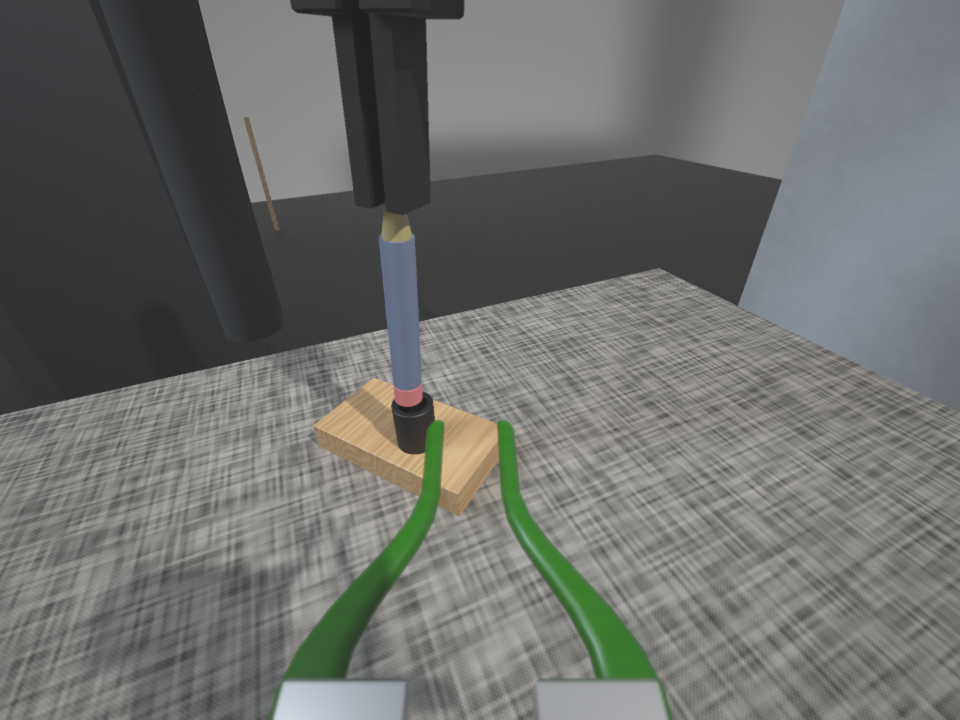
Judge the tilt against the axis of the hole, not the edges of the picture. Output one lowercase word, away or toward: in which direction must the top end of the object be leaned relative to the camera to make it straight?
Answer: away
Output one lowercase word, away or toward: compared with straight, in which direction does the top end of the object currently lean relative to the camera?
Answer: toward
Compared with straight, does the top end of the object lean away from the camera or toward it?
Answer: toward
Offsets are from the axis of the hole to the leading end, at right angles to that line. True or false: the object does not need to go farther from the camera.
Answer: False
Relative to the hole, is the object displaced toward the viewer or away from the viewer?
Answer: Toward the viewer
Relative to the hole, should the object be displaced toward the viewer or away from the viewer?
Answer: Away from the viewer
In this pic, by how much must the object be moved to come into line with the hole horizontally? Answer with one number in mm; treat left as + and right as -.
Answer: -1.5 mm
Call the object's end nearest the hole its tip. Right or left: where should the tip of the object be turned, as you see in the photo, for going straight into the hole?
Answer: right
